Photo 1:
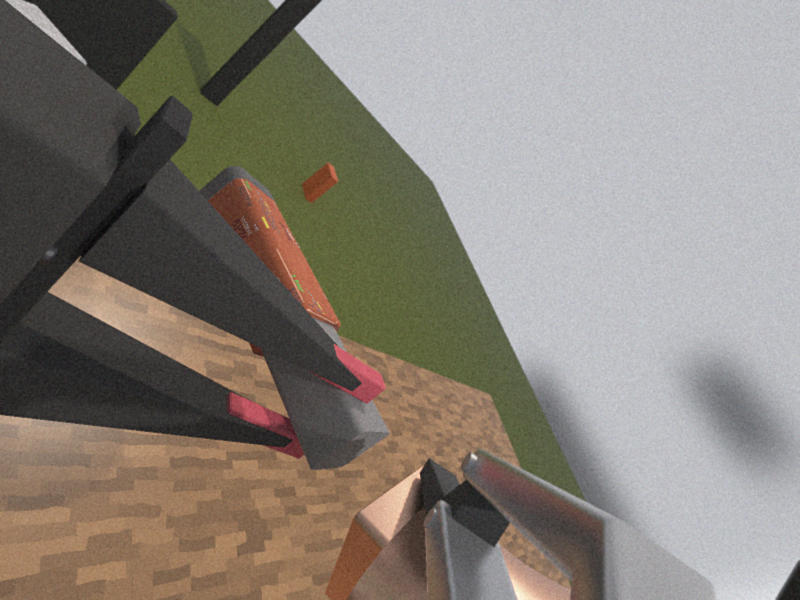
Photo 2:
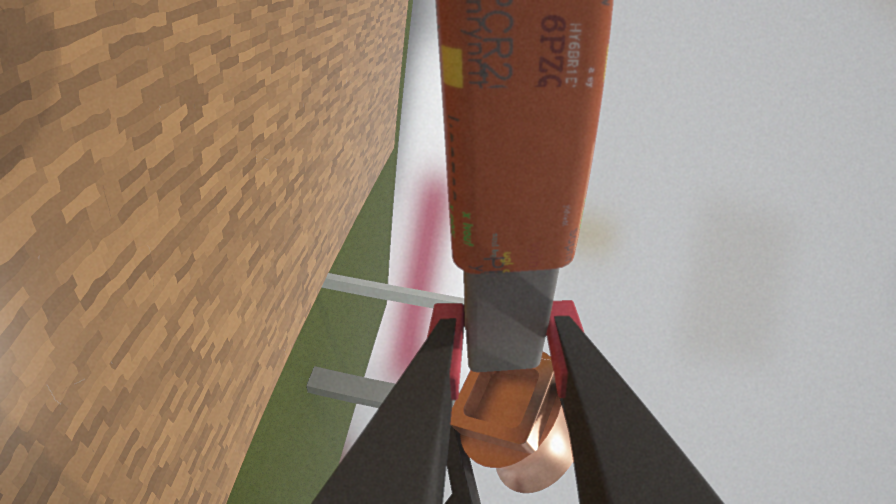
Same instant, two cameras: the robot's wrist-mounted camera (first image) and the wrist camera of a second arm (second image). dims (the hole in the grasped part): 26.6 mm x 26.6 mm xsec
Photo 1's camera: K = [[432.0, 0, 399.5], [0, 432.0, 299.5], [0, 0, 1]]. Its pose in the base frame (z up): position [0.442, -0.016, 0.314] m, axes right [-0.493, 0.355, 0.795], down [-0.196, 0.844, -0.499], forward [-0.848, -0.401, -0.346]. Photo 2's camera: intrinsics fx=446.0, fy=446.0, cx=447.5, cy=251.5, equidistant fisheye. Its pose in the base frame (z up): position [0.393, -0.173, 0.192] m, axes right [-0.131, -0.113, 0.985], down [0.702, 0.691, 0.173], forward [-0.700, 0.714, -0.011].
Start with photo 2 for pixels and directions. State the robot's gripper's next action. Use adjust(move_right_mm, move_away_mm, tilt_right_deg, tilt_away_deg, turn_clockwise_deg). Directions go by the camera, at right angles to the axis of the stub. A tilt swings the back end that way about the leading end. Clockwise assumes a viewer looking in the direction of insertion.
adjust(-1.6, 7.4, -22, -2, 29)

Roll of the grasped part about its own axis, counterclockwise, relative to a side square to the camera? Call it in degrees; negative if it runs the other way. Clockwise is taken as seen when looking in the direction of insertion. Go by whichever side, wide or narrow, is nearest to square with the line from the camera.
-34

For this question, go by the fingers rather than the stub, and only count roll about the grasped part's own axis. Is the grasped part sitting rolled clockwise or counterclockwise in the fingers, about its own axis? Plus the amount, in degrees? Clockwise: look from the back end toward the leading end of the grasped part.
Counterclockwise, 29 degrees
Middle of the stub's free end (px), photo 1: (352, 450)
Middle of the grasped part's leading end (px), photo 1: (378, 525)
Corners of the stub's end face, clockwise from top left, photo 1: (307, 470), (363, 430), (392, 432), (342, 467)
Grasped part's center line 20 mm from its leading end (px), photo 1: (423, 572)
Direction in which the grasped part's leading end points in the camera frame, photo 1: [-0.73, -0.46, 0.51]
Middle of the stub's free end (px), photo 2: (501, 340)
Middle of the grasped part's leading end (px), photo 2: (500, 392)
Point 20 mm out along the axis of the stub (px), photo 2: (499, 367)
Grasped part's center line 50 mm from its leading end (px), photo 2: (534, 435)
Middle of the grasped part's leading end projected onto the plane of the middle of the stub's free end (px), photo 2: (504, 357)
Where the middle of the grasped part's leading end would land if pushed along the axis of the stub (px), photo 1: (343, 450)

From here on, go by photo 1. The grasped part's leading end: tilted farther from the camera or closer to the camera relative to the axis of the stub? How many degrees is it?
Farther, 12 degrees

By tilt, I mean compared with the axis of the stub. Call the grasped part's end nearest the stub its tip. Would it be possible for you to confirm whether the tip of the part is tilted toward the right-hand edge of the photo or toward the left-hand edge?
It is tilted toward the left-hand edge.

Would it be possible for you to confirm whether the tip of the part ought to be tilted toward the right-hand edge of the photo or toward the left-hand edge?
It ought to be tilted toward the right-hand edge.
